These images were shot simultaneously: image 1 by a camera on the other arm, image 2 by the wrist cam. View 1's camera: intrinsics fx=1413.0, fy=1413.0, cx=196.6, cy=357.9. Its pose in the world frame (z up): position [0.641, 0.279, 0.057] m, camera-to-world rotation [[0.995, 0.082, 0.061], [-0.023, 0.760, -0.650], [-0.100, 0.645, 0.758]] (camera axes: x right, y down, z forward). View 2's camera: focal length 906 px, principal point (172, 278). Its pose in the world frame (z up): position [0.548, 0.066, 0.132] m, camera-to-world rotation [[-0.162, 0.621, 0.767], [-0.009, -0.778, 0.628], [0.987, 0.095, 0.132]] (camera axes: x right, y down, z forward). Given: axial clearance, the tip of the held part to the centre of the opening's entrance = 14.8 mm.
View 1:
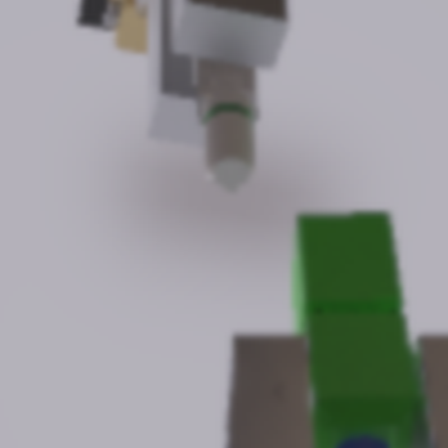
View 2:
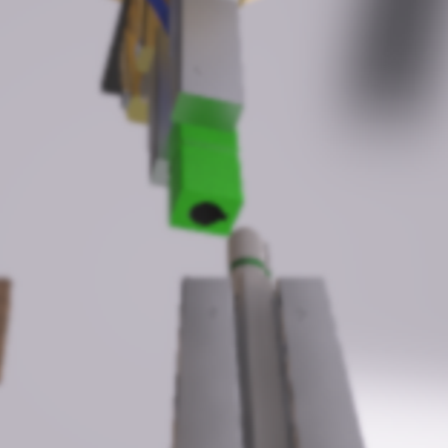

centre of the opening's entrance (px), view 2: (206, 214)

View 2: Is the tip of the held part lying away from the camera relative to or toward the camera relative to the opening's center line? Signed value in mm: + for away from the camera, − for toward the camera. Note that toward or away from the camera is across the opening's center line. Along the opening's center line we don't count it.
-9.2
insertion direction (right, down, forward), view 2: [-0.01, -0.75, 0.66]
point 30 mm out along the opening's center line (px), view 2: (213, 350)
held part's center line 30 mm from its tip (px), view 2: (256, 394)
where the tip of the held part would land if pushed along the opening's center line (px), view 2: (238, 173)
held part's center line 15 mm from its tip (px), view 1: (227, 85)
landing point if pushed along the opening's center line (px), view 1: (235, 270)
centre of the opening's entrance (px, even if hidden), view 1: (339, 252)
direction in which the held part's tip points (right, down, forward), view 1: [0.02, 0.77, -0.64]
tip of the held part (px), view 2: (243, 236)

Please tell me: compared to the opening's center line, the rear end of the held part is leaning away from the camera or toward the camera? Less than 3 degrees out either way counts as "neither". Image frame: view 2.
neither
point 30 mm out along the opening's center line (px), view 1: (319, 67)
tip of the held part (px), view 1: (230, 173)
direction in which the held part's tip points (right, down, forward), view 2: [0.00, -0.75, 0.66]
